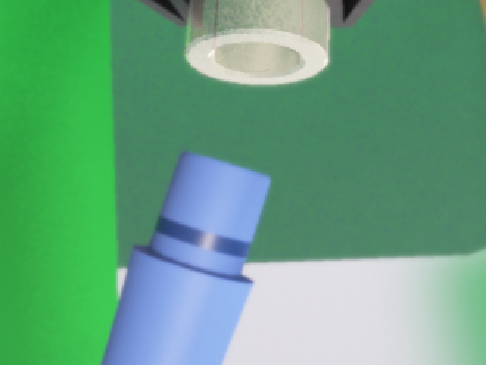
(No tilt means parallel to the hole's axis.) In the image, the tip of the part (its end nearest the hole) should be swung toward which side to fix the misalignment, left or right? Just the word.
left
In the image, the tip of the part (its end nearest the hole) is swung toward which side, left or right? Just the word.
right
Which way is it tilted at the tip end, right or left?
right
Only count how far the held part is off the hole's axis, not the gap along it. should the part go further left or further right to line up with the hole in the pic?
further right
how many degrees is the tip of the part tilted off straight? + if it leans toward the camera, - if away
+14°
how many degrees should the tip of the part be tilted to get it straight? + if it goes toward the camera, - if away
-14°
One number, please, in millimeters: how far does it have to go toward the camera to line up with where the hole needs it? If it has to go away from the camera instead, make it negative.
-2.1 mm
